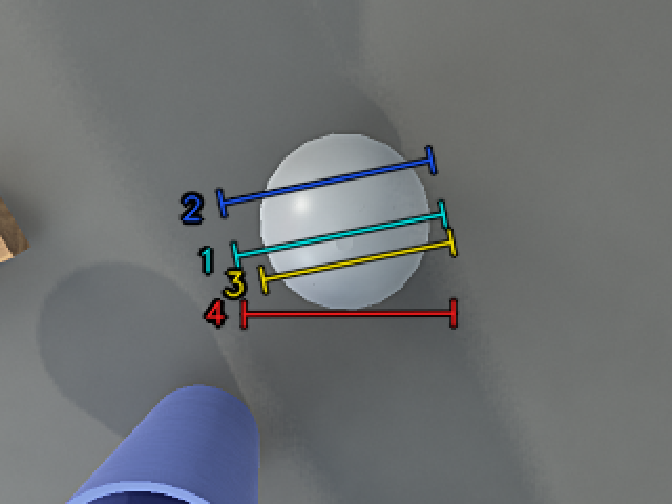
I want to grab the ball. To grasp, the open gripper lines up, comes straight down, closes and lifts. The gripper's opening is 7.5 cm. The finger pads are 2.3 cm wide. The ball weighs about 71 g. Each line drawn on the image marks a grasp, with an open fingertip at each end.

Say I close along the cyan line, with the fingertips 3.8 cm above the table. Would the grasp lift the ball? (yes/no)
yes
